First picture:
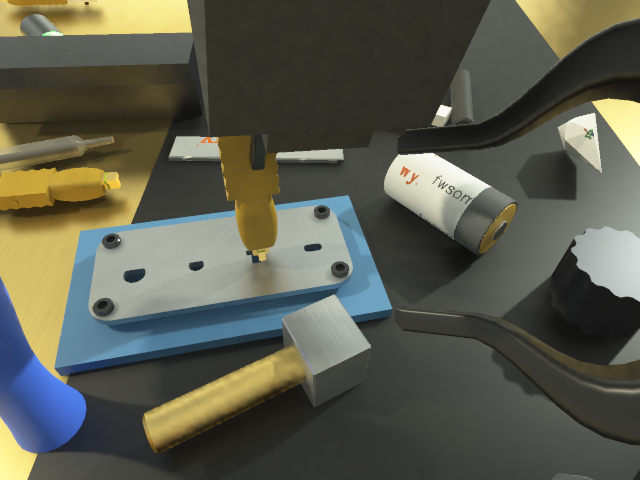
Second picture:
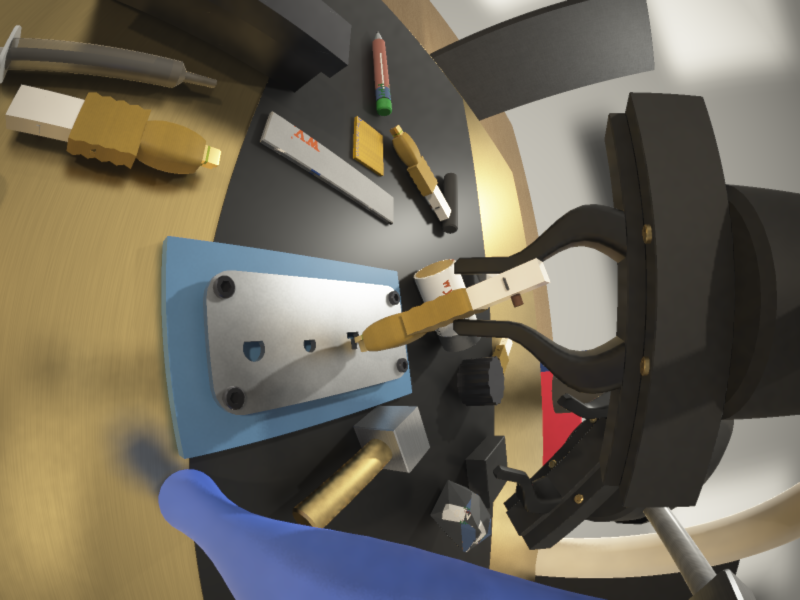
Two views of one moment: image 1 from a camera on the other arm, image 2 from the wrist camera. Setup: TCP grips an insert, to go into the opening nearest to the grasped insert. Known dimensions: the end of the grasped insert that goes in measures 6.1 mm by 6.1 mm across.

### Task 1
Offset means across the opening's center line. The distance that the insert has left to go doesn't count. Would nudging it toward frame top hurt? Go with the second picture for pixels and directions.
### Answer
No
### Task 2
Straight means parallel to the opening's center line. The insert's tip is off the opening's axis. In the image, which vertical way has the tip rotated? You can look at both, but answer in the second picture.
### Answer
Down
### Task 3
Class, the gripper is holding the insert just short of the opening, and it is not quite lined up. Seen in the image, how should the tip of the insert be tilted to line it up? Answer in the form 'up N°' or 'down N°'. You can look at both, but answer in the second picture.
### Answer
up 10.9°
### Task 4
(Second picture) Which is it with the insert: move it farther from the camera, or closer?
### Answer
Move it closer to the camera, 2.1 mm.
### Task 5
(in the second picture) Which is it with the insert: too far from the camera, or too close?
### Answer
Too far from the camera, 2.1 mm.
